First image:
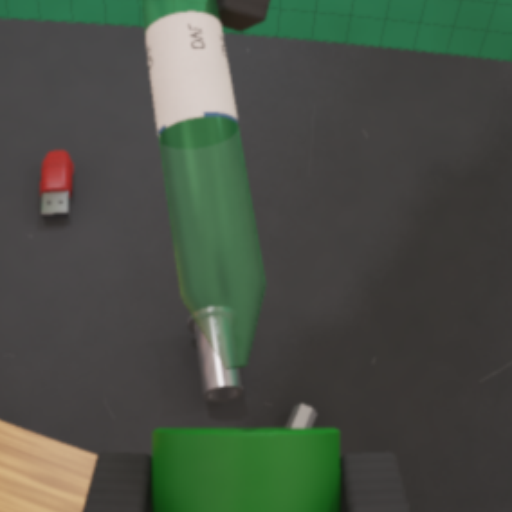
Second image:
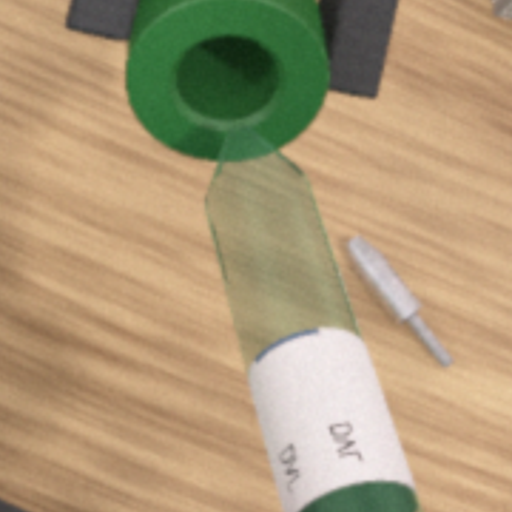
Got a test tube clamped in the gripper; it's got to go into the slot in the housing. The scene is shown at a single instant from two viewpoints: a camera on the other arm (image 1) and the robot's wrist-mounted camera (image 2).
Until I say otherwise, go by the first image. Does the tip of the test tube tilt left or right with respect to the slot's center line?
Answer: Right
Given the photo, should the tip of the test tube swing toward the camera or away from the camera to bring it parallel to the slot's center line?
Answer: Away
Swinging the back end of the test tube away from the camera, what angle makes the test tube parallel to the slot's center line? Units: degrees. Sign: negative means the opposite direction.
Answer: -2.4
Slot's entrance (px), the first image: [246, 429]
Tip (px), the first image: [236, 367]
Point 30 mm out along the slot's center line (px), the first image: [246, 254]
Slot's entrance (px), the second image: [227, 83]
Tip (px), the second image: [239, 133]
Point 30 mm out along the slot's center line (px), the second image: [236, 213]
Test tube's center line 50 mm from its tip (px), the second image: [322, 413]
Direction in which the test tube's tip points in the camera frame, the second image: [-0.27, -0.61, 0.74]
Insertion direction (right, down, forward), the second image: [-0.14, -0.55, 0.82]
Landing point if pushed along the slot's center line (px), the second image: [236, 91]
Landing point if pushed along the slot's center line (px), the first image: [236, 429]
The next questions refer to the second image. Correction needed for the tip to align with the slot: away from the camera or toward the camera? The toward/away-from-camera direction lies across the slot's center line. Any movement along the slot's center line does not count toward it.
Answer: Toward
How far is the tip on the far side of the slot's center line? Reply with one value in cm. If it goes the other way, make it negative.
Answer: 0.15
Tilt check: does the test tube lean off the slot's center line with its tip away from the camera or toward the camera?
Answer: Toward
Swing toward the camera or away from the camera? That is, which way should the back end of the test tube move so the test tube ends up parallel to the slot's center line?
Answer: Toward
